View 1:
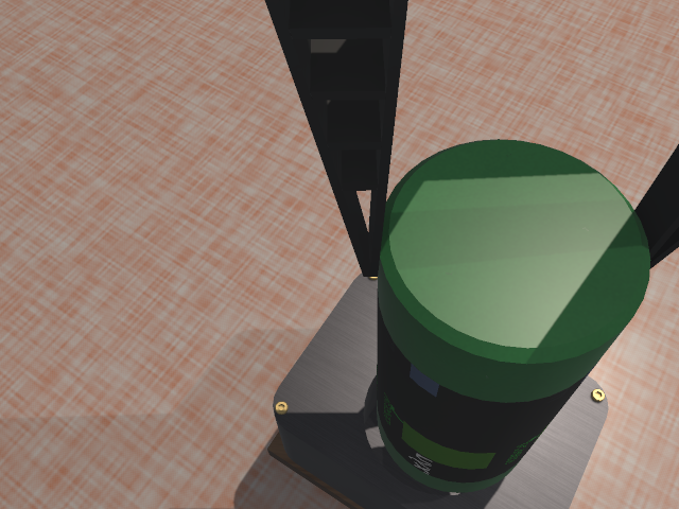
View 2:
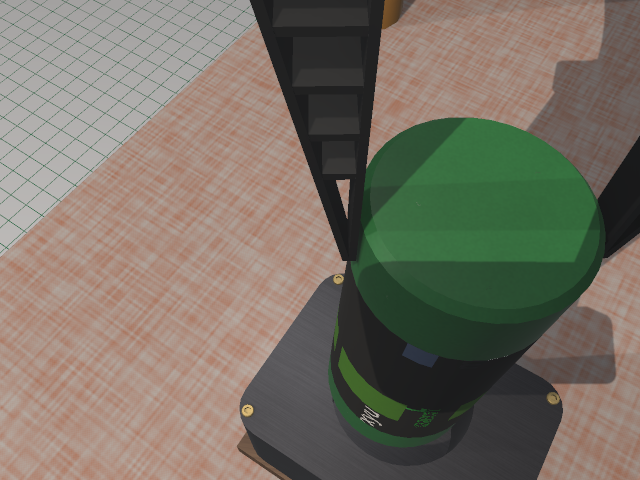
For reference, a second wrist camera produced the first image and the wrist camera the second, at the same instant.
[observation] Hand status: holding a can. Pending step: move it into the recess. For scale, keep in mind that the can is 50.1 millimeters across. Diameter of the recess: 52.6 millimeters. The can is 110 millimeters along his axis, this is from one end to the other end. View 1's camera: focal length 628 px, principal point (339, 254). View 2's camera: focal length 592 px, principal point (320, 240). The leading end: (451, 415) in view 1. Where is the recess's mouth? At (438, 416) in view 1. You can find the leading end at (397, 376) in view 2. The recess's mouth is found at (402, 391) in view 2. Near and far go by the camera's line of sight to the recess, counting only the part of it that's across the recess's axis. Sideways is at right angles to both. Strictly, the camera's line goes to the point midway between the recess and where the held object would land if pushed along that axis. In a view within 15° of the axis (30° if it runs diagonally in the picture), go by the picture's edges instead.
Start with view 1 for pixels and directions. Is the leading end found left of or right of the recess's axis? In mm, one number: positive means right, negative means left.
3.8
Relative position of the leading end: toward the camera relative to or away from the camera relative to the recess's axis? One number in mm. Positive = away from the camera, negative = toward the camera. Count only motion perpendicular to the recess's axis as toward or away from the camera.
-0.8
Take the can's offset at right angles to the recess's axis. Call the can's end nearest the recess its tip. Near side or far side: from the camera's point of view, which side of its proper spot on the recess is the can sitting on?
Near side
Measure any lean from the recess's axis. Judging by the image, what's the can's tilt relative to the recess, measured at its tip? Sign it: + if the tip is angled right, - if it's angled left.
3°
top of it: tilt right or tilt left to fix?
right
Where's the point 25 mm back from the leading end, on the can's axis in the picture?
(460, 389)
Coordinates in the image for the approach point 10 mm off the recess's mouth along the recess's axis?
(442, 407)
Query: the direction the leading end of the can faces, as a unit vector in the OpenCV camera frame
[0.05, 0.53, 0.85]
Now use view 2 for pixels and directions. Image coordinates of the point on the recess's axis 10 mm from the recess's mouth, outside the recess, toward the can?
(406, 382)
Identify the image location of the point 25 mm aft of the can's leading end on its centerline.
(409, 351)
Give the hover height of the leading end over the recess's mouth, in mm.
9.4
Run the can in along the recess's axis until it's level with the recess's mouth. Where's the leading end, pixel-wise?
(394, 384)
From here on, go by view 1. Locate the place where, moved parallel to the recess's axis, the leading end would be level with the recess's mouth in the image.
(447, 423)
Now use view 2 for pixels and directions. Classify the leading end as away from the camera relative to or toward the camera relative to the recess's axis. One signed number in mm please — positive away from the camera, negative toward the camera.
1.2
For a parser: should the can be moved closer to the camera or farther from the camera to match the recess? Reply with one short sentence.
It should be moved closer to the camera.
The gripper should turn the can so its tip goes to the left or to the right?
So the tip goes to the right.
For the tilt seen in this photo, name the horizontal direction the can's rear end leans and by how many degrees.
Right, 3°
